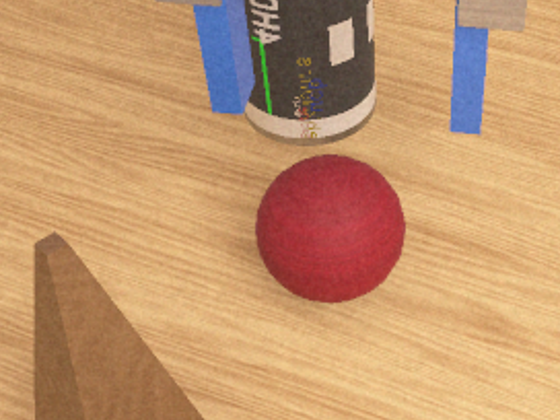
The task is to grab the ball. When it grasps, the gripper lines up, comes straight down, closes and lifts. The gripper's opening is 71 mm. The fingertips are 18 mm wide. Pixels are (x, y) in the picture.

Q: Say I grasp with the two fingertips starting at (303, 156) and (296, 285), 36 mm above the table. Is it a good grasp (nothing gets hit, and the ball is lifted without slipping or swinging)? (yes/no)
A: yes
